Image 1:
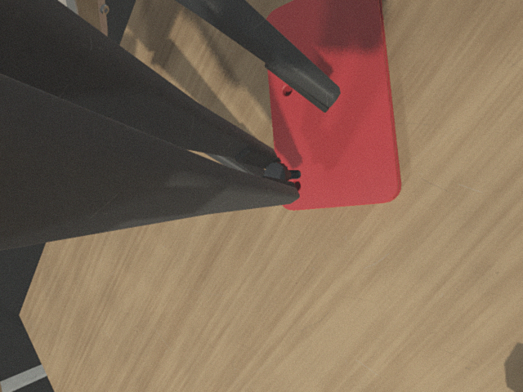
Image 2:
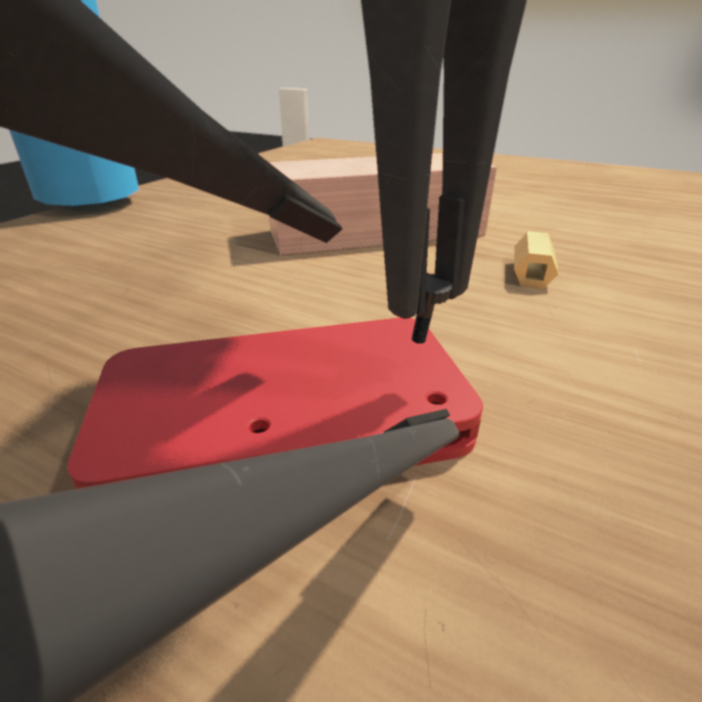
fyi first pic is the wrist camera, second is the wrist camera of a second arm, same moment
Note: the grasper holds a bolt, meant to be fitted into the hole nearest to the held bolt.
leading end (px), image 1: (297, 174)
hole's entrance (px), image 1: (295, 185)
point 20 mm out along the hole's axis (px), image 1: (279, 184)
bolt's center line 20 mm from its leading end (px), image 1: (275, 175)
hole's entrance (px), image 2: (436, 397)
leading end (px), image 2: (418, 340)
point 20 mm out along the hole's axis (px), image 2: (443, 346)
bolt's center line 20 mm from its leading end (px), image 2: (431, 285)
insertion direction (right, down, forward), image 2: [0.00, 0.84, 0.55]
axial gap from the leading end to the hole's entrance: 17.1 mm
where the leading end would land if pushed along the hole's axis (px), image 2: (414, 382)
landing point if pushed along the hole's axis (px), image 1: (309, 176)

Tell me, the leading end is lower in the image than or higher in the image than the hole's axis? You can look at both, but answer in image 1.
higher

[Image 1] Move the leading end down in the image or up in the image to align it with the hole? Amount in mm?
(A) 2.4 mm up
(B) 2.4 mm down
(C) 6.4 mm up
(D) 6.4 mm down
D

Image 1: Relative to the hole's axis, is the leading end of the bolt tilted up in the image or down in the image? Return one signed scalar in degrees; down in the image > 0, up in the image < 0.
-5

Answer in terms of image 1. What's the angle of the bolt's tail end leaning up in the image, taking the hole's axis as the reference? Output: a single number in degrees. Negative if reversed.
-5

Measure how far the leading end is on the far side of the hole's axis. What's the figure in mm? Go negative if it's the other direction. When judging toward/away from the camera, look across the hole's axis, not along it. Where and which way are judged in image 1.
-8.0
